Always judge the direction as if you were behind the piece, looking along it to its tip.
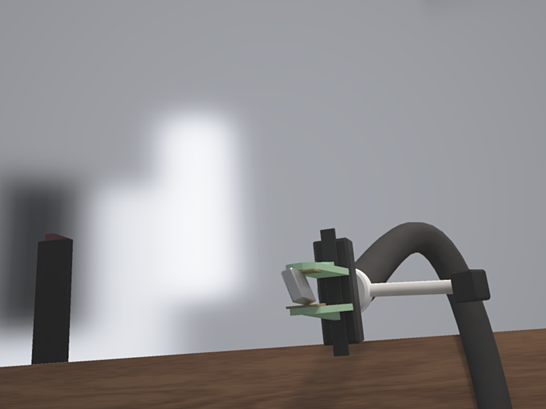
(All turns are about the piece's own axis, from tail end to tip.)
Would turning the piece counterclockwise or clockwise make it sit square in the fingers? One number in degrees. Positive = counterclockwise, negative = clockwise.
19
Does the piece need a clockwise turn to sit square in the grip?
no
